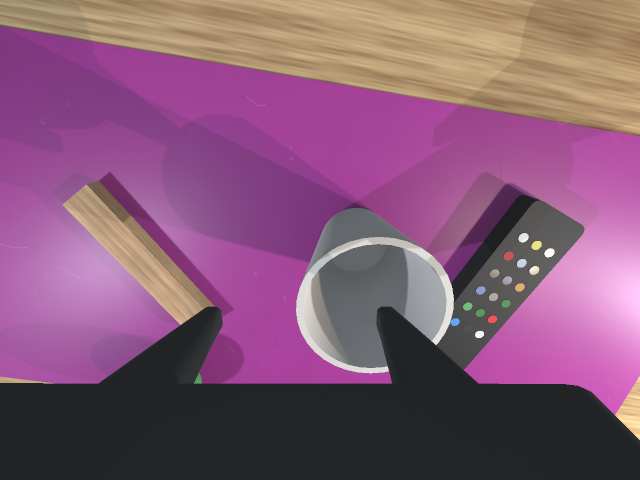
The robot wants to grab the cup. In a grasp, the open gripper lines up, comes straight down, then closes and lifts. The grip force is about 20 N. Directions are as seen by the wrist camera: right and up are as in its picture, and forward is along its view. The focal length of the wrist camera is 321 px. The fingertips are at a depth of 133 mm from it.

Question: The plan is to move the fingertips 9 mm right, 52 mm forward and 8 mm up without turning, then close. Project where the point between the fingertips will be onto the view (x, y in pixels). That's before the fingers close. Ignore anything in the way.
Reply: (320, 281)

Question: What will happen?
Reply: It's held firmly, and lifts cleanly.

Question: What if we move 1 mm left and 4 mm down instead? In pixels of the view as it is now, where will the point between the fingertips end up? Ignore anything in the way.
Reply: (297, 325)

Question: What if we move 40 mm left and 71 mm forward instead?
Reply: (244, 290)

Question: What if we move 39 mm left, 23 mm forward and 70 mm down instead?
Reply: (222, 448)

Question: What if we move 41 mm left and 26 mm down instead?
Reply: (201, 379)

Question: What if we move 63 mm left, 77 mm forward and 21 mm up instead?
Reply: (210, 256)

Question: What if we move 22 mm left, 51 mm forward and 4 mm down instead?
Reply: (266, 303)

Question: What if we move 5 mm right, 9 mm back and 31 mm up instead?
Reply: (310, 242)

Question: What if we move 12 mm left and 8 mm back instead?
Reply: (265, 322)
